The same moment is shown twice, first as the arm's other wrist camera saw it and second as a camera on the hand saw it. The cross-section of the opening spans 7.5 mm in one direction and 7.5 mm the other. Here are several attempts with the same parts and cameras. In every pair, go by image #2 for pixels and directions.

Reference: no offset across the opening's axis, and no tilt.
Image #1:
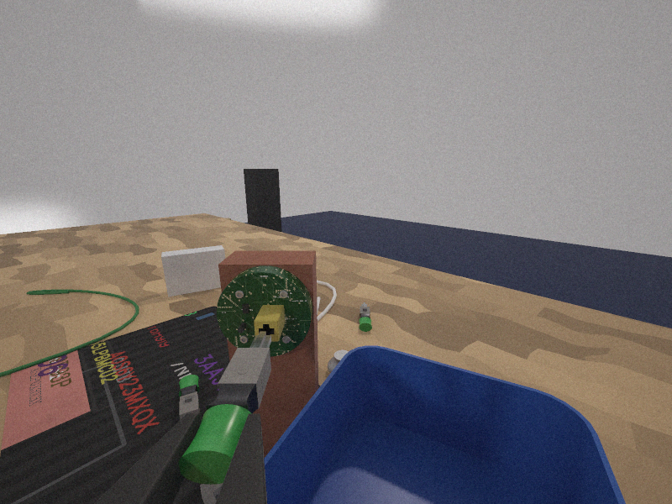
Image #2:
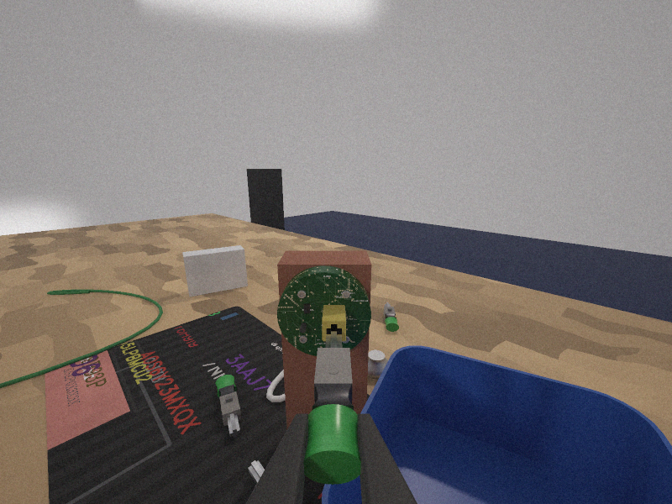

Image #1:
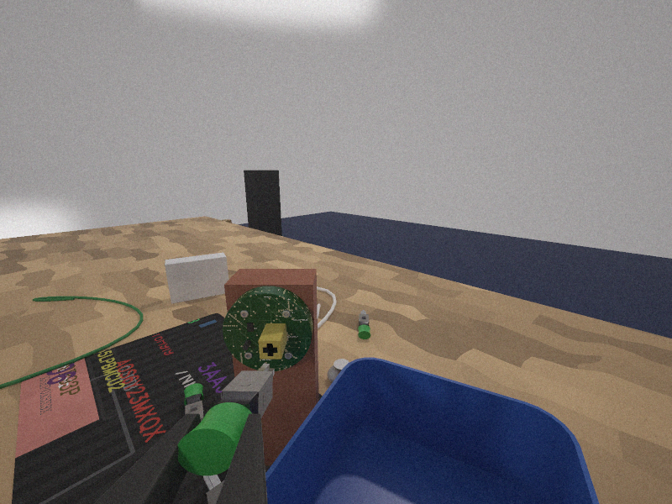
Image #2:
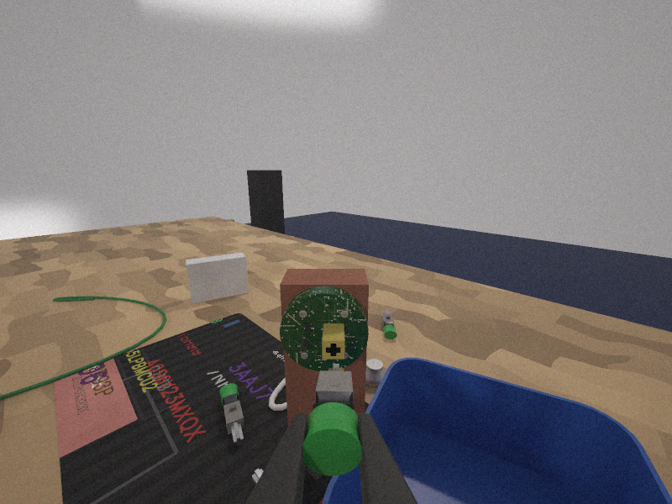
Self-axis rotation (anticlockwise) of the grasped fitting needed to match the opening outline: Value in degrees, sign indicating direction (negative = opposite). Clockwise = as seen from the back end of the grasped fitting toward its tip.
0
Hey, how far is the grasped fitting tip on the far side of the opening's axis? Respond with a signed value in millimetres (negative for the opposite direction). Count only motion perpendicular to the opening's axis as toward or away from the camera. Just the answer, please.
1.7
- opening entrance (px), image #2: (333, 350)
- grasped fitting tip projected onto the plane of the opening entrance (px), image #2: (336, 352)

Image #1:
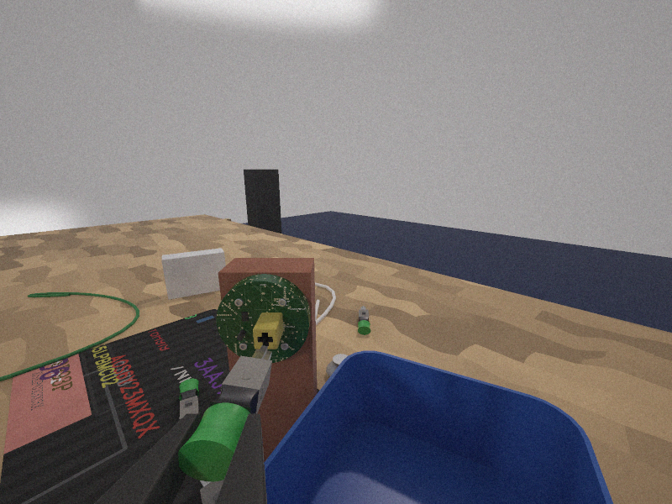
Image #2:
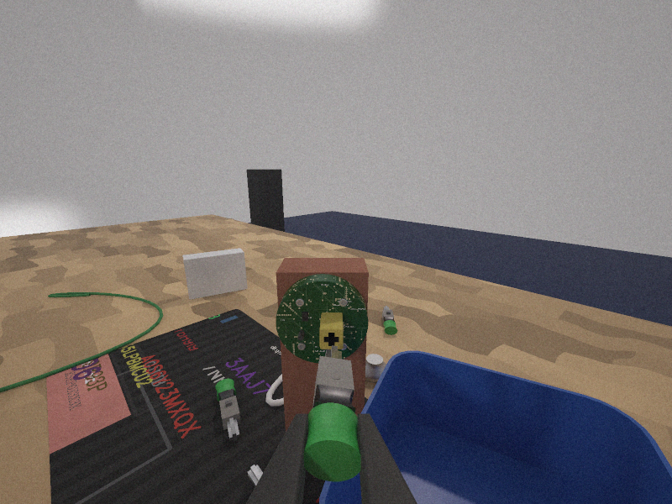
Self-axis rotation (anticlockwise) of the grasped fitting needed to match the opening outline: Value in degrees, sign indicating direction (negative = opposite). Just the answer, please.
9
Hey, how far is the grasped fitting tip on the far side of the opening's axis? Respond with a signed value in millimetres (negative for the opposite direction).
2.3
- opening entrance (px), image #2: (331, 339)
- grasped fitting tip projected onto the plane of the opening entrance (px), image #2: (333, 343)

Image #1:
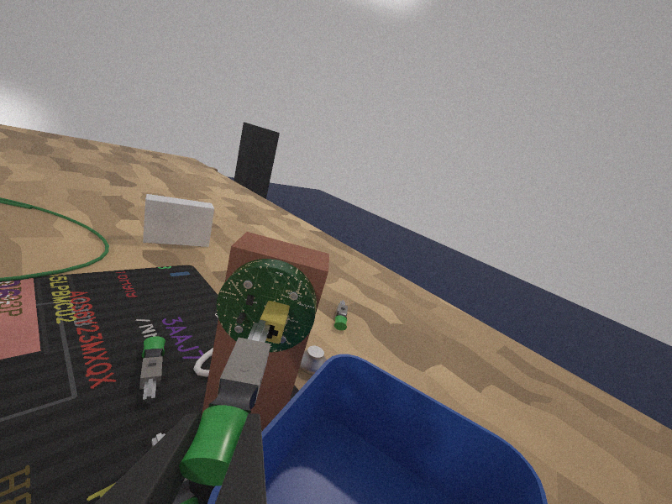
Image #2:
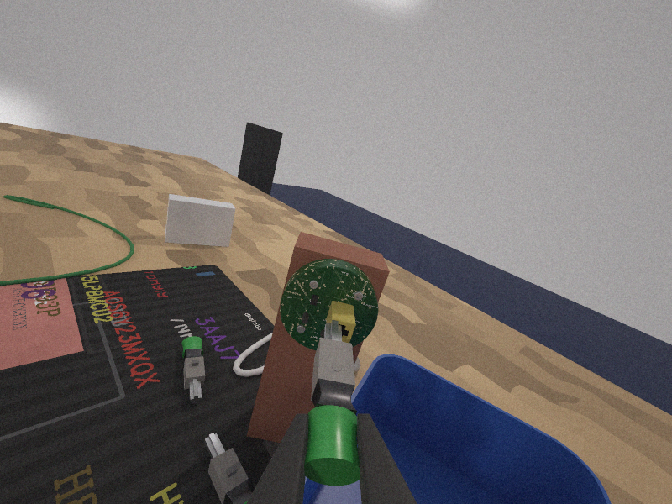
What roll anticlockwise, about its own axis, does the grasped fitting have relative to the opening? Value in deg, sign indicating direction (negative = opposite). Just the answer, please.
1
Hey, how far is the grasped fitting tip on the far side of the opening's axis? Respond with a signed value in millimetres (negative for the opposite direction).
-3.3
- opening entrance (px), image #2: (340, 331)
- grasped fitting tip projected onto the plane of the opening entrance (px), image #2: (333, 325)

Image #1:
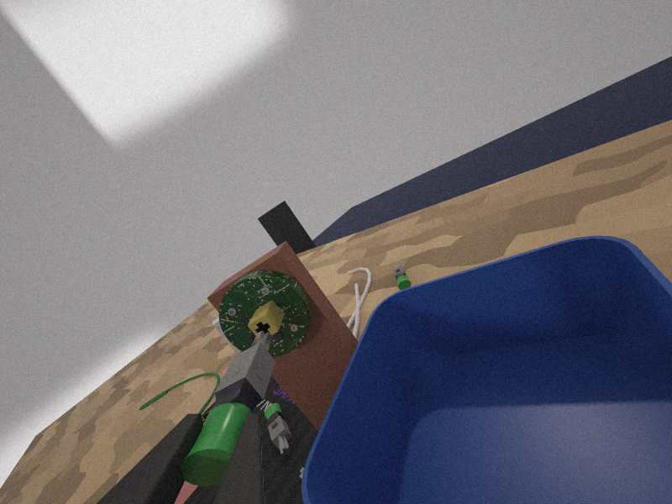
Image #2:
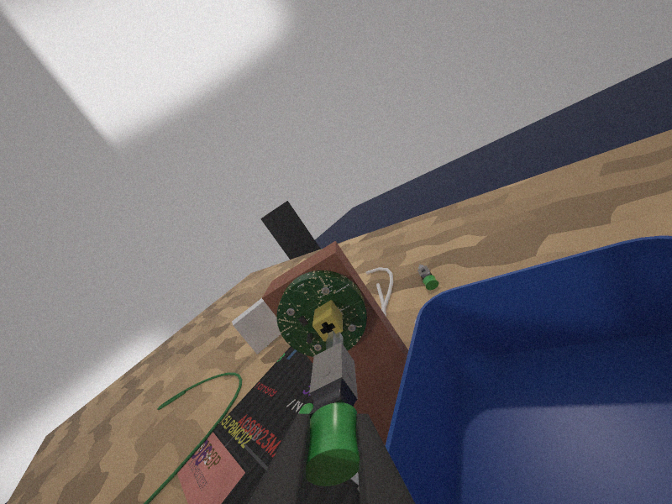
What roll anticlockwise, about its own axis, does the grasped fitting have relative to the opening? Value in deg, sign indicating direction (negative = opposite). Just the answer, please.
-2
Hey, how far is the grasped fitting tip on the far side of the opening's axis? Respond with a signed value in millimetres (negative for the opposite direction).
-2.2
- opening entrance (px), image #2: (327, 328)
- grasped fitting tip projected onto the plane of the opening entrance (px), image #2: (334, 325)

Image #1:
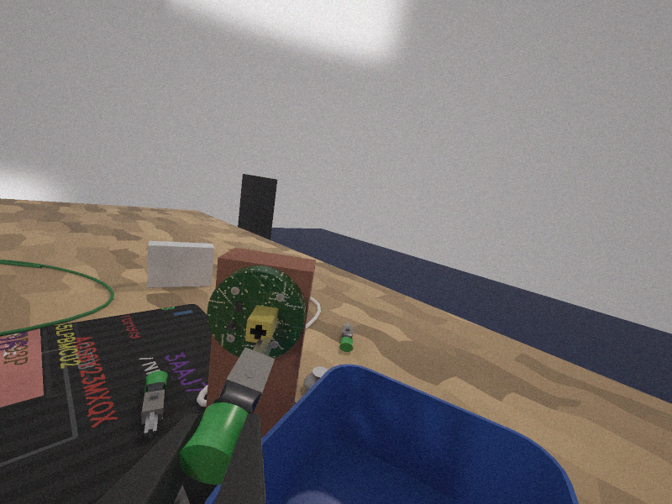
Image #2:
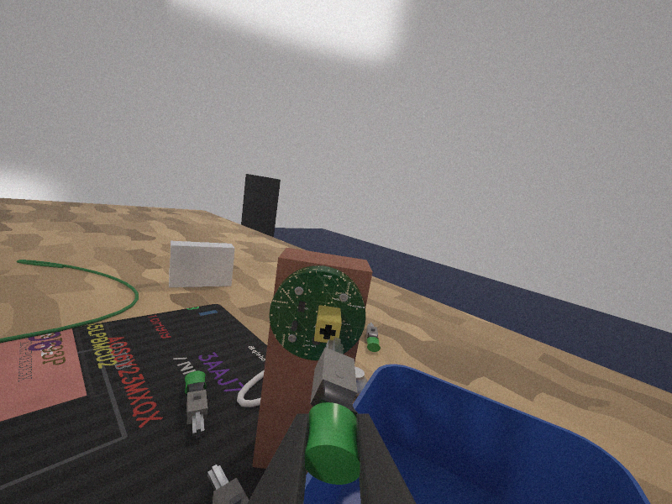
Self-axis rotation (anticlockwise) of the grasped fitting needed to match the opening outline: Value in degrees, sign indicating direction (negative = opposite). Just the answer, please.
14
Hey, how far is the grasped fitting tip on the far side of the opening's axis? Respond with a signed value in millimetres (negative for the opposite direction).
5.1
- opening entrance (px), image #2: (327, 332)
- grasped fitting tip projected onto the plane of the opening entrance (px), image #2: (334, 342)
